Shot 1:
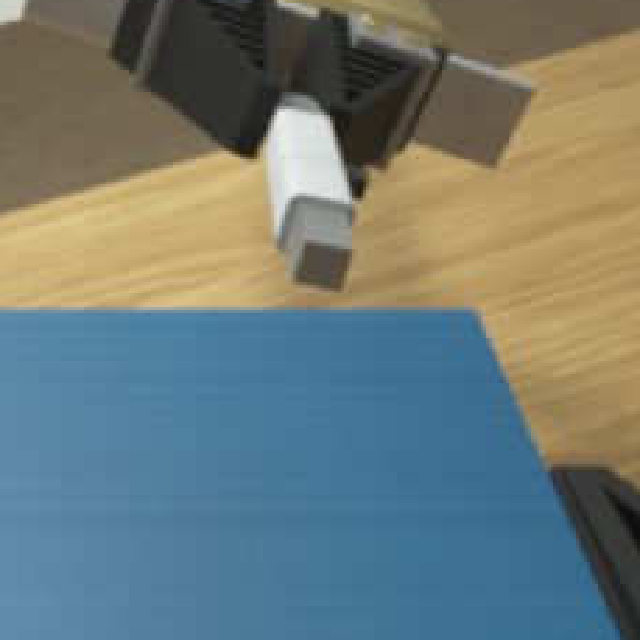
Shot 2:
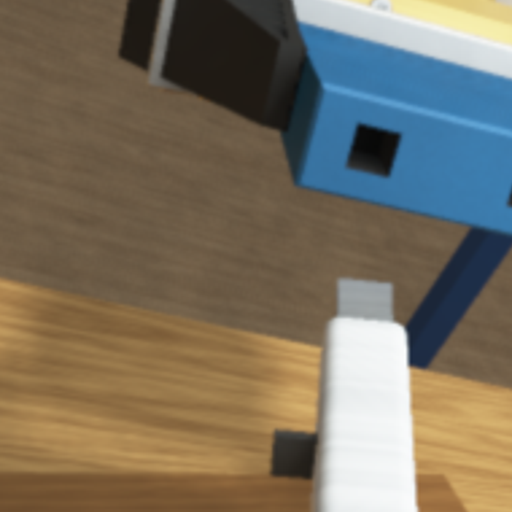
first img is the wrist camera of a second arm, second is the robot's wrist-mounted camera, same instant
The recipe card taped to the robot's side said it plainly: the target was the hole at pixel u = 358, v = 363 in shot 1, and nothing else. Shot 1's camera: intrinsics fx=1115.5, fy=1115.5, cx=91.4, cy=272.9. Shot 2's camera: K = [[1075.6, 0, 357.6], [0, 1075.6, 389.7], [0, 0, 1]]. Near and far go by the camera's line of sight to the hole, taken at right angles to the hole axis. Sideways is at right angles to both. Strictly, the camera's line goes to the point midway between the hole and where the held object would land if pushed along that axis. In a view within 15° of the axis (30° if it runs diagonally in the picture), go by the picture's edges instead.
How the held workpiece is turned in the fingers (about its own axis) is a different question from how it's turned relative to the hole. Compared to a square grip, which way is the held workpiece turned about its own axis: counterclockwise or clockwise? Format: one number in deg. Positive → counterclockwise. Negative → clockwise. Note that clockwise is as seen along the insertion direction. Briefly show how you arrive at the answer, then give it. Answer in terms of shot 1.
Across its tip, its midline runs from (297, 261) to (348, 271)
Square in the fingers, that would run from (298, 259) to (347, 274)
So it's rolled about 7° clockwise
Answer: -7
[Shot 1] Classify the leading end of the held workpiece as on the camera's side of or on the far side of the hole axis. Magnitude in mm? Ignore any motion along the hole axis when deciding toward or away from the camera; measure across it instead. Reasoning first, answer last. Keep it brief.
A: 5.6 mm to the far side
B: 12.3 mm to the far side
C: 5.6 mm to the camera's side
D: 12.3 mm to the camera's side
Shot 1: tip at (323, 266), hole at (358, 363)
Shot 2: tip at (361, 302), hole at (373, 150)
Let g be the gap along the axis, d the offset away from shot 1's camera, and s the offset to the right in shot 1
s ≈ -0.9 mm
In shot 1 it looks 13.5 mm out along the axis: 0.69 g - 0.73 d = 13.5
In shot 2 it looks -10.5 mm across the axis (right is positive): -0.89 d - 0.46 s = -10.5
Solving: g = 32.5 mm, d = 12.3 mm
Answer: B
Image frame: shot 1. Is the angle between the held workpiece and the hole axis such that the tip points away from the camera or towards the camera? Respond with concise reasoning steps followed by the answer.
Tip at (323, 266)
50 mm back along its center line: (297, 135)
If it were straight, that would be at (273, 89)
The difference has a component of 48.0 px away from the camera
At about 5.1 px/mm, that's 48.0 / 5.1 = 9.4 mm
Its tail end leans asin(9.4 / 50) = 11° that way, so its tip points towards the camera
Answer: towards
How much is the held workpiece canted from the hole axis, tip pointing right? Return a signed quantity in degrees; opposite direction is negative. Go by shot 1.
-2
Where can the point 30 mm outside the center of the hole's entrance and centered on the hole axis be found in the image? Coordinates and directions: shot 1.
(312, 202)
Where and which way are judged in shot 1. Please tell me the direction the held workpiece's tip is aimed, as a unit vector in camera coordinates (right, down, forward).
[-0.10, 0.46, -0.88]
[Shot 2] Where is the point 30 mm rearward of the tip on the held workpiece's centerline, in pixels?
(361, 448)
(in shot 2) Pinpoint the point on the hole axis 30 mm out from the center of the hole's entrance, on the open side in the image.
(408, 216)
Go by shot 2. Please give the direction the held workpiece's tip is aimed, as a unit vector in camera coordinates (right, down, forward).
[0.00, -0.59, 0.81]
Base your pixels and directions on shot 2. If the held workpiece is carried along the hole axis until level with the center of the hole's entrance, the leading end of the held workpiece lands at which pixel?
(332, 218)
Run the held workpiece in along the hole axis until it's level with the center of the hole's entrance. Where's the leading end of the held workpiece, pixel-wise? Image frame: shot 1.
(372, 444)
